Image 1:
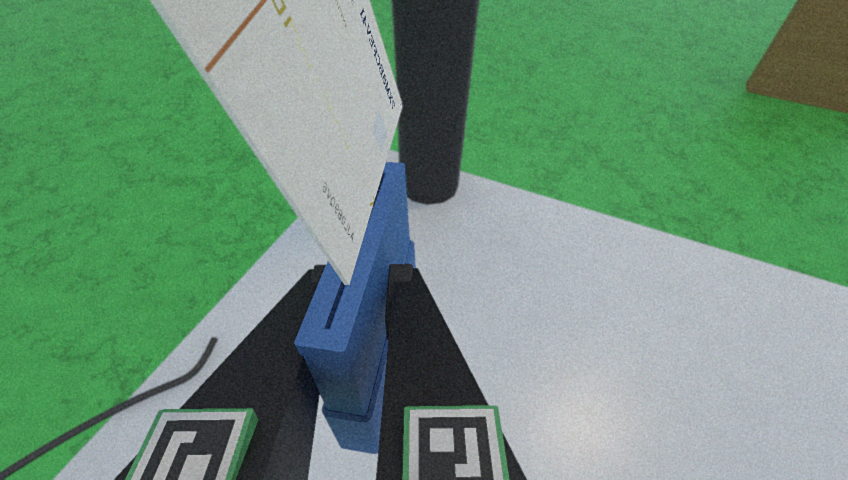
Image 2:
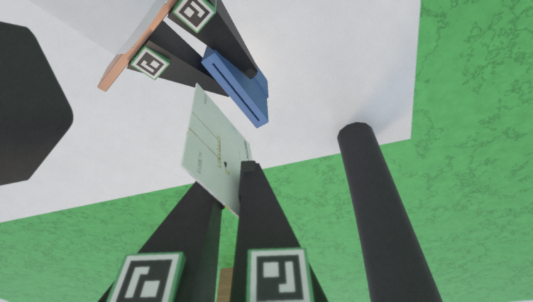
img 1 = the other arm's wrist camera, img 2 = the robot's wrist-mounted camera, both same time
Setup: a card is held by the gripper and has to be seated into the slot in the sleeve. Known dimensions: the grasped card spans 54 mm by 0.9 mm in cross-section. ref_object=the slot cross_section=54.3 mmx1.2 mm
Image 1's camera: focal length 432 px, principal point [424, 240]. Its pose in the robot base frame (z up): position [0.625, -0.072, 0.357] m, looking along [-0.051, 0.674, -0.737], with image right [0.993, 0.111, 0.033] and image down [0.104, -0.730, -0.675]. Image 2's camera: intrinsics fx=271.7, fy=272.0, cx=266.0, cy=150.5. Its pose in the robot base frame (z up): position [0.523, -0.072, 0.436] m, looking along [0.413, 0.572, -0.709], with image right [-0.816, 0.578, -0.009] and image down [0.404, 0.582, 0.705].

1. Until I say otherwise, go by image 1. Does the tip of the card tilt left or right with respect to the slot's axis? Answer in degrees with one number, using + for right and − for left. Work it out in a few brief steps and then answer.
Tip at [378, 180]
30 mm back along its center line: [322, 50]
If it were straight, that would be at [360, 41]
The difference has a component of 38.7 px left
At about 6.05 px/mm, that's 38.7 / 6.05 = 6.4 mm
Its rear end leans asin(6.4 / 30) = 12° that way, so its tip points right
Final answer: 12
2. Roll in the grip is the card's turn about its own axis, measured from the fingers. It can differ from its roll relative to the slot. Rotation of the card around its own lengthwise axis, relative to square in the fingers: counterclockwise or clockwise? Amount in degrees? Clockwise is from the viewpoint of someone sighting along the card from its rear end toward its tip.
Counterclockwise, 31 degrees
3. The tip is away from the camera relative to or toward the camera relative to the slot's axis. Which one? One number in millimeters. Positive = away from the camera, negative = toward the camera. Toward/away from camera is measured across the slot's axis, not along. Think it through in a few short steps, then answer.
Image 1: tip at [378, 180], slot at [359, 237]
Image 2: tip at [224, 115], slot at [237, 94]
Let g be the gap along the axis, d the offset away from image 1's camera, and s the offset to the right in image 1
s ≈ 6.7 mm
In image 1 it looks 11.3 mm out along the axis: 0.69 g + 0.72 d - 0.03 s = 11.3
In image 2 it looks -7.3 mm across the axis (right is positive): 0.88 d - 0.48 s = -7.3
Solving: g = 21.5 mm, d = -4.6 mm
Final answer: -4.6
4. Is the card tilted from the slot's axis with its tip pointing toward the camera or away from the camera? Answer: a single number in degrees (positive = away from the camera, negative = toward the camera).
1
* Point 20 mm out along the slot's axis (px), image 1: [347, 177]
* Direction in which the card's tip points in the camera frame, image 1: [0.23, 0.62, 0.75]
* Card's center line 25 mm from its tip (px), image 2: [225, 134]
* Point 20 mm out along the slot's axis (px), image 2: [236, 111]
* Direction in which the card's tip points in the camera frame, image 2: [-0.15, -0.53, 0.83]
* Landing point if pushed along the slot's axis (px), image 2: [227, 98]
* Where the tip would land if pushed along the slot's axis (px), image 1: [387, 246]
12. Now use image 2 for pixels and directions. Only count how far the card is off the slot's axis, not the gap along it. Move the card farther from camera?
No
